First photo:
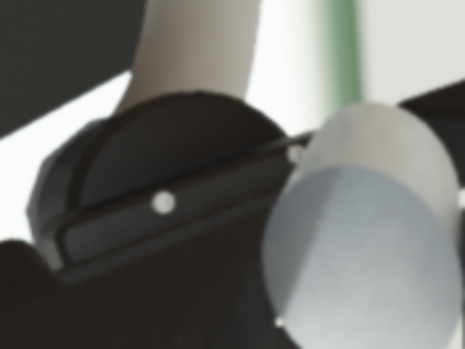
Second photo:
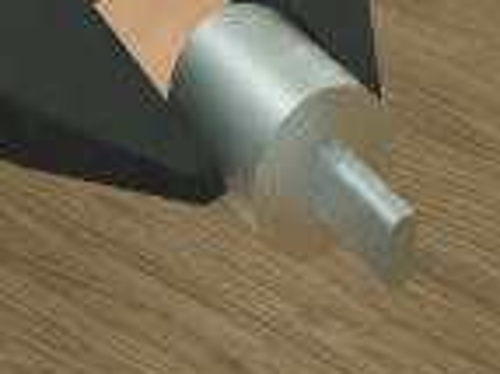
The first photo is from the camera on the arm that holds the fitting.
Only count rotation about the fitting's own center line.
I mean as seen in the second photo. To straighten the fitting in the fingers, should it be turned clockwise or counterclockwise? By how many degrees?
Counterclockwise, 16 degrees

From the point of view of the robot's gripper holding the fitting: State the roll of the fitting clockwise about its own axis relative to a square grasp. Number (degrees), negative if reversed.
-16

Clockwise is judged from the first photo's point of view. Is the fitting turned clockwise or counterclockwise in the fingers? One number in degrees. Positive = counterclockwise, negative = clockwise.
16

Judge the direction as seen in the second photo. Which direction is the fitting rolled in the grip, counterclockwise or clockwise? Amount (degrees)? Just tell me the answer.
Clockwise, 16 degrees

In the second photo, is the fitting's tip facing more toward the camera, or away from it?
Toward
